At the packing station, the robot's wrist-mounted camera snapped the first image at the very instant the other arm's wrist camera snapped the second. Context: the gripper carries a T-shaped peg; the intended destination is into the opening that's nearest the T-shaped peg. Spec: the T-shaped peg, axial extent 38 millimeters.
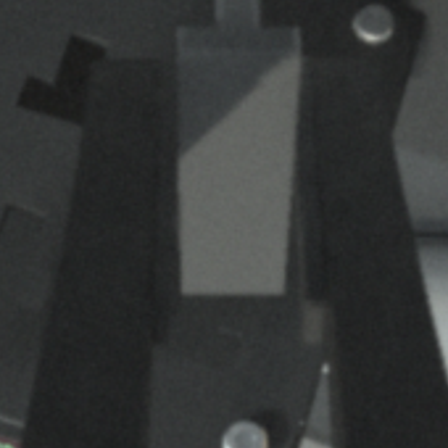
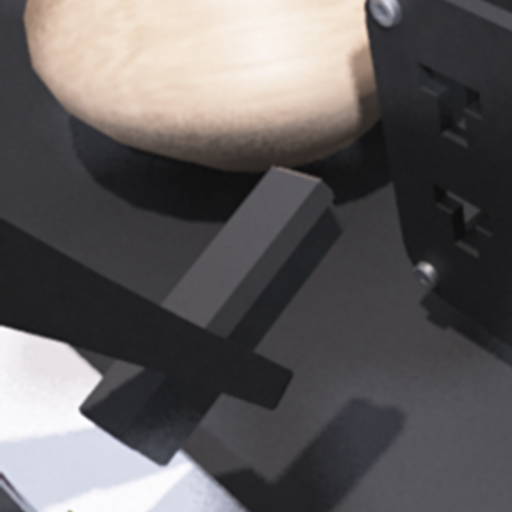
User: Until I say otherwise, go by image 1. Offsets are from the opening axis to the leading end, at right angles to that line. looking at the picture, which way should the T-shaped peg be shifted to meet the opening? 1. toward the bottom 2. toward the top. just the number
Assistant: 1
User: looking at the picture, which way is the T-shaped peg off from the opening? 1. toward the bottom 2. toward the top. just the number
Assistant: 2
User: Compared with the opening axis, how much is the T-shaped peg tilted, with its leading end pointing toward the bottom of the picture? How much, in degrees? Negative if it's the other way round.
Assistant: 18
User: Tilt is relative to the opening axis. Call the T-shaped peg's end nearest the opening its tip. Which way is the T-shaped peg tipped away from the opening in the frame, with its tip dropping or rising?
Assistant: dropping
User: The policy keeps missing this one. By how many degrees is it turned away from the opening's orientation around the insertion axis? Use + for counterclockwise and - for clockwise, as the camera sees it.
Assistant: 18°
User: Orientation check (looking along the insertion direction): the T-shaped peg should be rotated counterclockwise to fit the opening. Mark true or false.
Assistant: False
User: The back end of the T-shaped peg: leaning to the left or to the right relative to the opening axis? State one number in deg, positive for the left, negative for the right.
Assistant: 0
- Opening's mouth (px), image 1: [198, 310]
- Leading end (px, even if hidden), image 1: [232, 253]
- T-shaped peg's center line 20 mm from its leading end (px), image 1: [235, 135]
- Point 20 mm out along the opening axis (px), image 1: [196, 265]
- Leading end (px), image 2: [320, 195]
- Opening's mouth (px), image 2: [450, 109]
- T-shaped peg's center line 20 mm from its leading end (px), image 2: [223, 321]
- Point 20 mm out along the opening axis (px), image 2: [345, 188]
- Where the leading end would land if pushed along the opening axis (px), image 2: [434, 110]
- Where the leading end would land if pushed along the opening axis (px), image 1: [230, 303]
